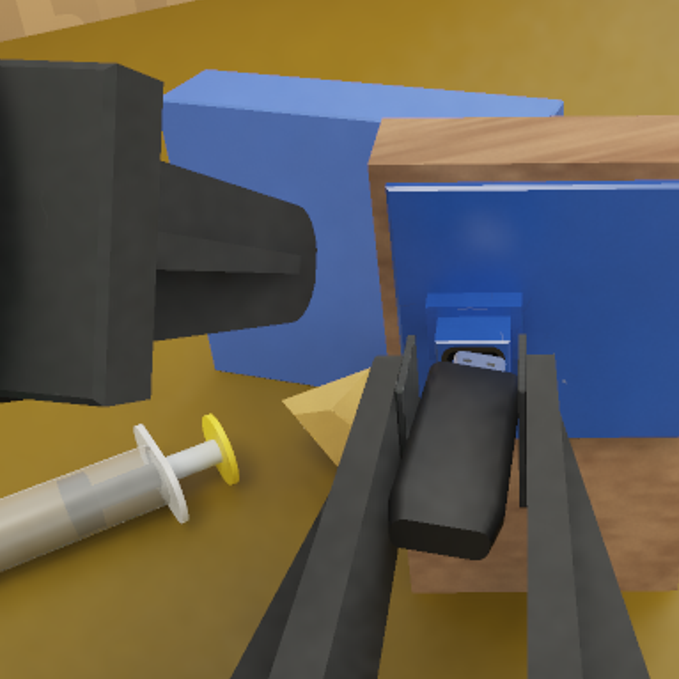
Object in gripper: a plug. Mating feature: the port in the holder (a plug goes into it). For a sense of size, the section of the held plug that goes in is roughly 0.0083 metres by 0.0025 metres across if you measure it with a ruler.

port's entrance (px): (473, 358)
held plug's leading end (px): (480, 360)
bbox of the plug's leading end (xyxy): [454, 350, 505, 370]
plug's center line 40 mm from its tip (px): (448, 502)
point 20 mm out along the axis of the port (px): (467, 432)
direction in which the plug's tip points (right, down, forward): [0.06, -0.46, 0.89]
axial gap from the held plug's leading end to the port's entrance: 6.5 mm
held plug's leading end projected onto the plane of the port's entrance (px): (481, 338)
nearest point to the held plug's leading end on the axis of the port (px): (471, 380)
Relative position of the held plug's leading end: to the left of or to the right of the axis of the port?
right
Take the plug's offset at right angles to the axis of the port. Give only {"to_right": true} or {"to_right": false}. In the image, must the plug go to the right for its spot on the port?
{"to_right": false}
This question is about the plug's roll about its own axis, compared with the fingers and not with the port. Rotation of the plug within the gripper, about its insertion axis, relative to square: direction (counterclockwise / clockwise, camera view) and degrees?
clockwise, 9.6°
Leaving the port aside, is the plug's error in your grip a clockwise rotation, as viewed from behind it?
Yes
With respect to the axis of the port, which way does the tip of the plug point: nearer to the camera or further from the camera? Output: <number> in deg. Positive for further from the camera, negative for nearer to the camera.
7.0
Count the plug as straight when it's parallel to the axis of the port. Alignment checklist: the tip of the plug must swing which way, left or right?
left
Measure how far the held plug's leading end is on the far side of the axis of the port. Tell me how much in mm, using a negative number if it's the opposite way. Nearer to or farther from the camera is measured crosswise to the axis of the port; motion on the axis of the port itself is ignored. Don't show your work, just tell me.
-4.1
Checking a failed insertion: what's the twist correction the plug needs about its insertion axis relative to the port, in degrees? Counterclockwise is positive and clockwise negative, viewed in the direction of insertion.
9.4°
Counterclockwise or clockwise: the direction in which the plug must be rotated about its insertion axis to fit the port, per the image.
counterclockwise
